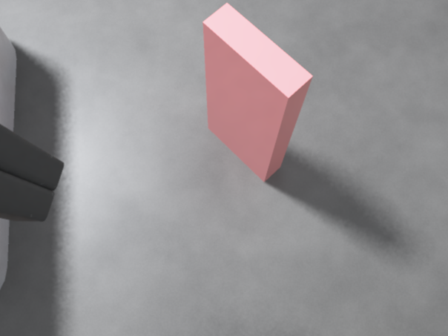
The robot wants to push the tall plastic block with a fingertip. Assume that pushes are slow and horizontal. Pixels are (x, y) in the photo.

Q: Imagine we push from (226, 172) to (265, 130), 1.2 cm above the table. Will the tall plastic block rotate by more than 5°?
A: Yes.
